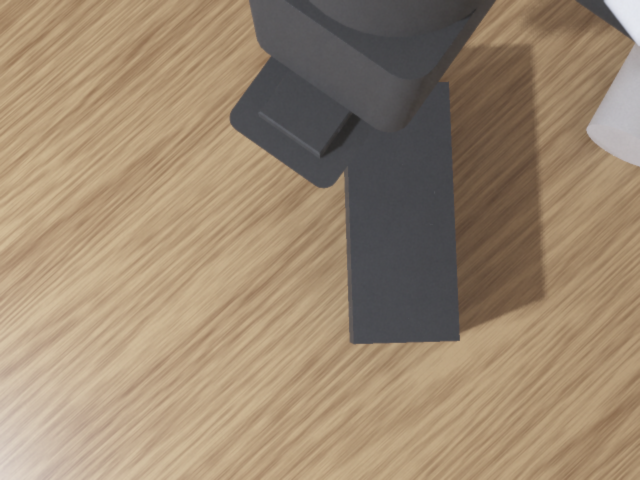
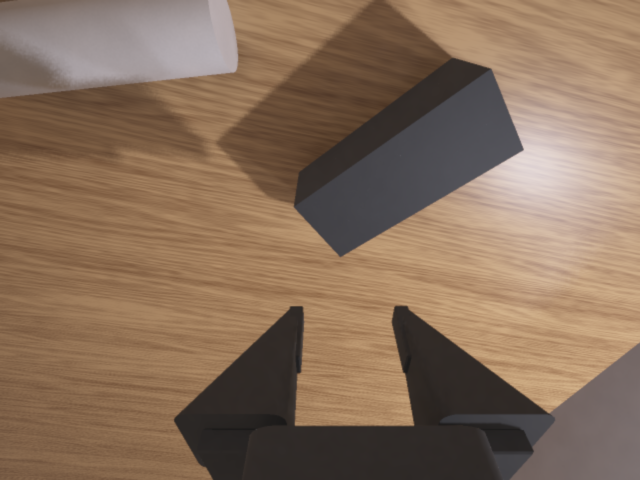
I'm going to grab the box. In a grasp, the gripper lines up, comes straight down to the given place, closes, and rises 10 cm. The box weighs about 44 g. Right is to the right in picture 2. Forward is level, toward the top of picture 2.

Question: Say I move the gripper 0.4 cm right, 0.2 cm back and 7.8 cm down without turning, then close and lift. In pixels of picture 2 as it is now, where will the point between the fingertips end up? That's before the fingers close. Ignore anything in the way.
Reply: (346, 219)

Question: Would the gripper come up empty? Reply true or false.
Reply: true
